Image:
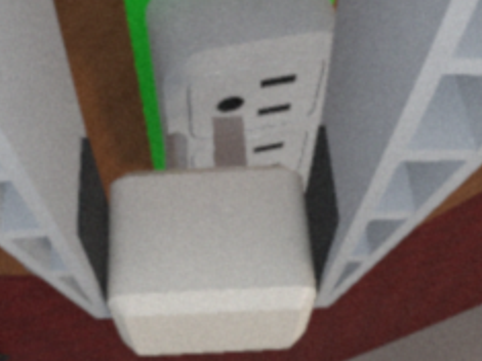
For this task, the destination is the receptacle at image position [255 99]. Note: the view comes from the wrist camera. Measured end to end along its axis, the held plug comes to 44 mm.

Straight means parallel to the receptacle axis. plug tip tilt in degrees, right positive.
9

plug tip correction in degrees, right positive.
-9

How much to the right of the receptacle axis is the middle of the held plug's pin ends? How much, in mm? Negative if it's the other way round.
-13

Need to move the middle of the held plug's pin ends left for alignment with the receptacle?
No

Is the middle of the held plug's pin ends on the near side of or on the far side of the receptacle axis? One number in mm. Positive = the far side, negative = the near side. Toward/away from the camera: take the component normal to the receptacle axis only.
-10

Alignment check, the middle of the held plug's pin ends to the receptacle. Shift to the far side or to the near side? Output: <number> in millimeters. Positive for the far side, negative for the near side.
+10

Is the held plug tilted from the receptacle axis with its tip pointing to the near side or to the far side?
Far side

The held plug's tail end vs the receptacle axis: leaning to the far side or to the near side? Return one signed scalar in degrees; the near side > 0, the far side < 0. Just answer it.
+8
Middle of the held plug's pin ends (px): [203, 135]
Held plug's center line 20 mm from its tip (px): [207, 217]
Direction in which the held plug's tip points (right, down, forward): [-0.04, -0.93, 0.38]
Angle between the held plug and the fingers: 90°
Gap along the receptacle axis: 11 mm
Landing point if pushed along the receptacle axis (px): [192, 94]
